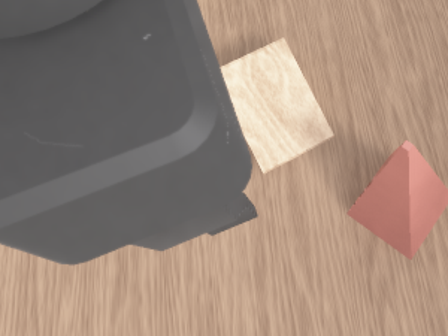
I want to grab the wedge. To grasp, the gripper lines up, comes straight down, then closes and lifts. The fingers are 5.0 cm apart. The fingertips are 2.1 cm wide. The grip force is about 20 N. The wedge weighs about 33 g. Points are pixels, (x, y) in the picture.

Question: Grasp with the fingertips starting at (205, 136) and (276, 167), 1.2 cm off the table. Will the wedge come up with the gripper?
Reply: No.
